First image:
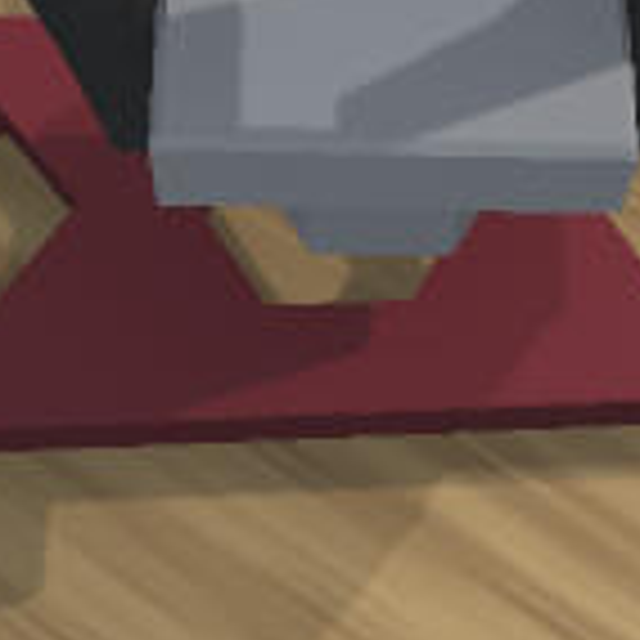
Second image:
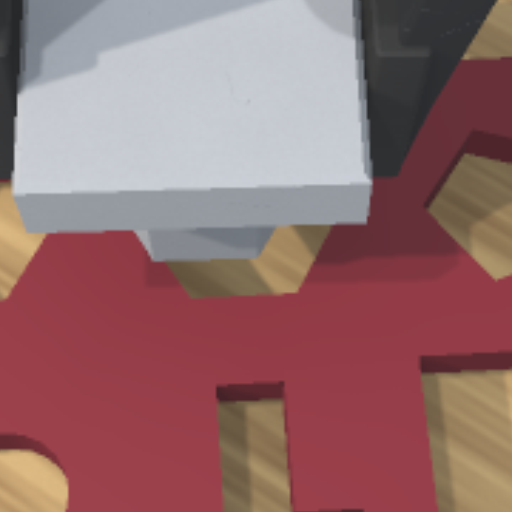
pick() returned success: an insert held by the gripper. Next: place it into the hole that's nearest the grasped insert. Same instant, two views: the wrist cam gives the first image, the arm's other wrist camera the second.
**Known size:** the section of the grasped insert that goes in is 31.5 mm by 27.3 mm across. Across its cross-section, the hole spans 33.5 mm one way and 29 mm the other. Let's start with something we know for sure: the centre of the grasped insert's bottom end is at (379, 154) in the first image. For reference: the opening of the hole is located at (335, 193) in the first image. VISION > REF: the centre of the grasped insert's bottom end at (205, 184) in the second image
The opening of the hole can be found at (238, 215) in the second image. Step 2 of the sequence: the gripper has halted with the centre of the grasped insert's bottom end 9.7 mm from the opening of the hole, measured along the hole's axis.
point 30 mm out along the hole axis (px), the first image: (329, 53)
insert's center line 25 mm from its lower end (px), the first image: (389, 29)
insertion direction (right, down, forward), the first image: [-0.06, 0.39, 0.92]
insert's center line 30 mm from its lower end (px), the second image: (194, 73)
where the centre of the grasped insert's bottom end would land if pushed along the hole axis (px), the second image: (206, 214)
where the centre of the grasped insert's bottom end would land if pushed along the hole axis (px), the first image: (378, 194)

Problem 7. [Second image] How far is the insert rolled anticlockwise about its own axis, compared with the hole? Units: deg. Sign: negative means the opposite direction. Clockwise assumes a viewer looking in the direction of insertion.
-2

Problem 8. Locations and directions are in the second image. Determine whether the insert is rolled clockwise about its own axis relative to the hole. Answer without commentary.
yes

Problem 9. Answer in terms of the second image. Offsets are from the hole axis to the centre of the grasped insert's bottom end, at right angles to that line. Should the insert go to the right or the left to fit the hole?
It should go to the right.

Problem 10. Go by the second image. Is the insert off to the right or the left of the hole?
It's off to the left.

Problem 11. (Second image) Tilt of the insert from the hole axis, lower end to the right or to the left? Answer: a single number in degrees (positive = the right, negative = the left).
2

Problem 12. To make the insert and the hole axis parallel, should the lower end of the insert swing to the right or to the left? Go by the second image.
left

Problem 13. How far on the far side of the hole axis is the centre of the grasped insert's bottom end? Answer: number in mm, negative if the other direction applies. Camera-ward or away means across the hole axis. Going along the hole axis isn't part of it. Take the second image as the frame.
0
